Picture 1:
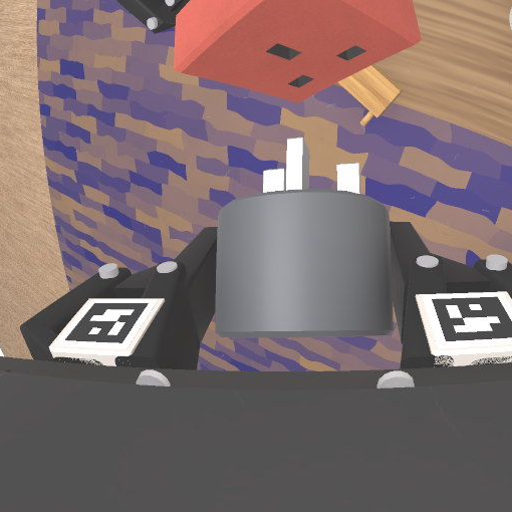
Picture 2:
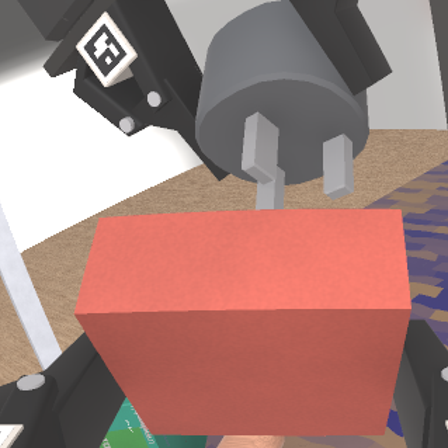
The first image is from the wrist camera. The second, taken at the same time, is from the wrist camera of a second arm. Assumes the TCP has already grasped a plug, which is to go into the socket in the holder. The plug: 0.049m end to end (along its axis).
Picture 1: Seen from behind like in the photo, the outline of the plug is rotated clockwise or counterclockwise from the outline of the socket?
clockwise

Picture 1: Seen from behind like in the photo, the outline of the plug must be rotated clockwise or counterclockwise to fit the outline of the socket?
counterclockwise

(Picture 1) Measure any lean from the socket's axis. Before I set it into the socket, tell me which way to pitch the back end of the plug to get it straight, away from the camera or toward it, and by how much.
Away from the camera by 6°

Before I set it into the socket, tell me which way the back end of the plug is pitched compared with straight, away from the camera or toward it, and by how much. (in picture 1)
Toward the camera by 6°

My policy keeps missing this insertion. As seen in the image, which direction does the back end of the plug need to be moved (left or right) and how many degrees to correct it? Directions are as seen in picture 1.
Right, 6 degrees

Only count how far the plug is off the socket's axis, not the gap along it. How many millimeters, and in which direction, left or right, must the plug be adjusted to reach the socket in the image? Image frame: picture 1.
2.2 mm, right

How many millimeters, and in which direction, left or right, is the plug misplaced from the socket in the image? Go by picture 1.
2.2 mm, left

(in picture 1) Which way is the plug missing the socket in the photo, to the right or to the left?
It's missing it to the left.
